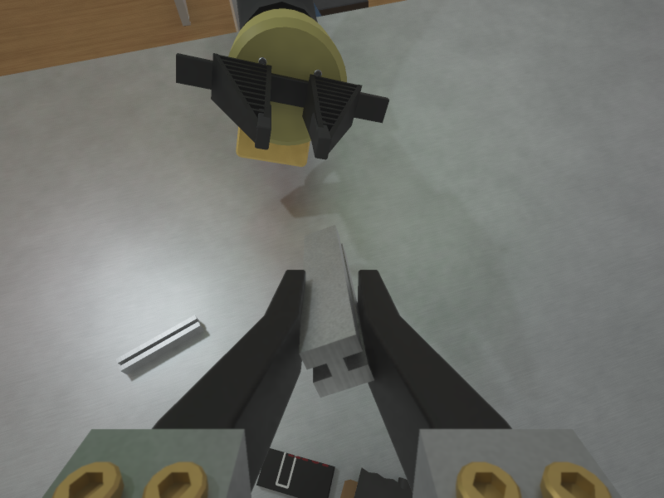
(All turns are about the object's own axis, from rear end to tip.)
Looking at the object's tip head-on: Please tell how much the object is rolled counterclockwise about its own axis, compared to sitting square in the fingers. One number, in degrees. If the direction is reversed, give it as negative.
-20
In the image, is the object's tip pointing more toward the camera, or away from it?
Away
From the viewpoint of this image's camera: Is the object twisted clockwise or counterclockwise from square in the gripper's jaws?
Counterclockwise
